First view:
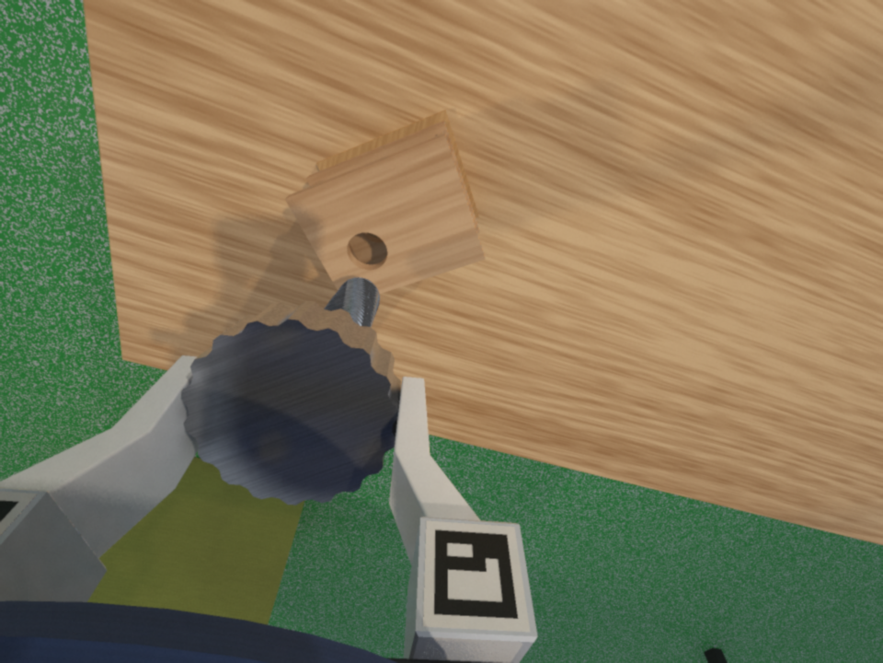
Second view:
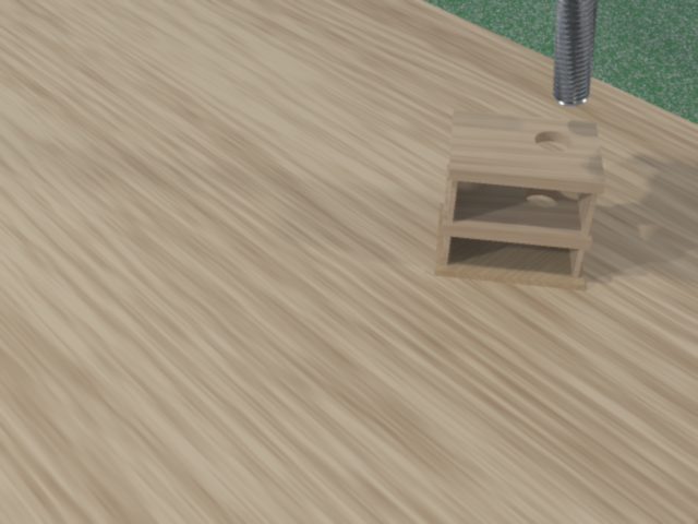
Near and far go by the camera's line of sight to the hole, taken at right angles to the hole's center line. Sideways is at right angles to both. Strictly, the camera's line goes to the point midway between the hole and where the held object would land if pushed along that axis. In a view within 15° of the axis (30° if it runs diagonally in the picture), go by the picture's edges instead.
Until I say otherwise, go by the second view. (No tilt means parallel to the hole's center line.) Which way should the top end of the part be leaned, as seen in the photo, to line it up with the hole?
Right
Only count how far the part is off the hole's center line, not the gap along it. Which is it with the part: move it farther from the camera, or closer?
Move it closer to the camera, 13 mm.
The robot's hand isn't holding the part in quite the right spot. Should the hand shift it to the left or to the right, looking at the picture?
It should shift it to the left.
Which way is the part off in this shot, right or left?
It's off to the right.
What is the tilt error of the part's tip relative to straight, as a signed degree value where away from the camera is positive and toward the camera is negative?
+14.6°
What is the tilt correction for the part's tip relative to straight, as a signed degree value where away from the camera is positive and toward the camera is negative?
-14.6°
